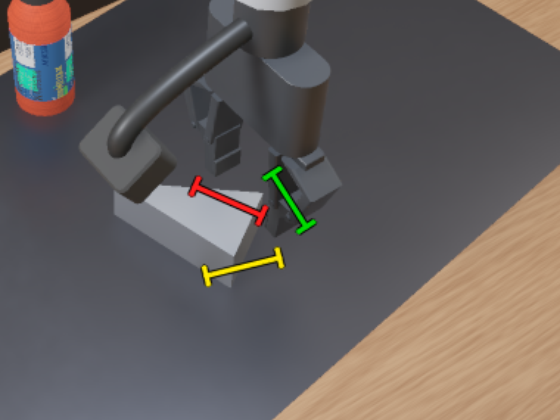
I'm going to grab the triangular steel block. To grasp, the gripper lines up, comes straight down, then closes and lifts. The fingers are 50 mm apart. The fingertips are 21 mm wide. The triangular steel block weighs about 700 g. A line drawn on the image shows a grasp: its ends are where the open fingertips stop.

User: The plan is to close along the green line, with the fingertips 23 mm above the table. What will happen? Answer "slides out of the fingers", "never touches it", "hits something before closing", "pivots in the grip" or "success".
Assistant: never touches it
